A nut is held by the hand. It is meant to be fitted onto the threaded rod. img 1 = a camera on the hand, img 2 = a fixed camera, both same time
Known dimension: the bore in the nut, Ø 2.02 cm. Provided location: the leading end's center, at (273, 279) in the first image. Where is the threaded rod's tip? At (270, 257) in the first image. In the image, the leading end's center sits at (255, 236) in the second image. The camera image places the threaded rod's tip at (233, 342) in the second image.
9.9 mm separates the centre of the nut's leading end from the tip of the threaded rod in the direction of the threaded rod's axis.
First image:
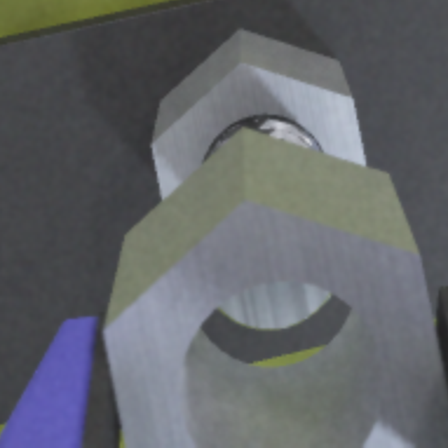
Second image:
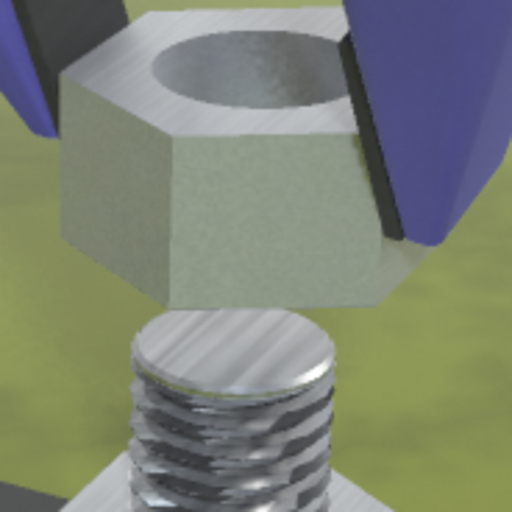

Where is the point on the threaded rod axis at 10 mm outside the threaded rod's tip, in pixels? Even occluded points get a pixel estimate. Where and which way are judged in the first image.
(274, 307)
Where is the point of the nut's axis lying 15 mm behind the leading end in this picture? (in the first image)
(280, 371)
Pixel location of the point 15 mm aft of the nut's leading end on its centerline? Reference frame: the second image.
(260, 88)
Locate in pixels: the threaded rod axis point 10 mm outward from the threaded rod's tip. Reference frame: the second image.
(236, 247)
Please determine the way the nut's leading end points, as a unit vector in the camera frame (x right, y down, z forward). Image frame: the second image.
[0.05, 0.89, 0.44]
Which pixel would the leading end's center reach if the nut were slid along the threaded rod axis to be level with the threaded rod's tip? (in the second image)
(251, 331)
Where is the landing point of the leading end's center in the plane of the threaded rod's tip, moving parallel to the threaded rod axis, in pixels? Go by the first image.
(269, 233)
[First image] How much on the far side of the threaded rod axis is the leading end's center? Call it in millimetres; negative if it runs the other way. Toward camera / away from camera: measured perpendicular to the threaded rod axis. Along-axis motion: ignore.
-3.2
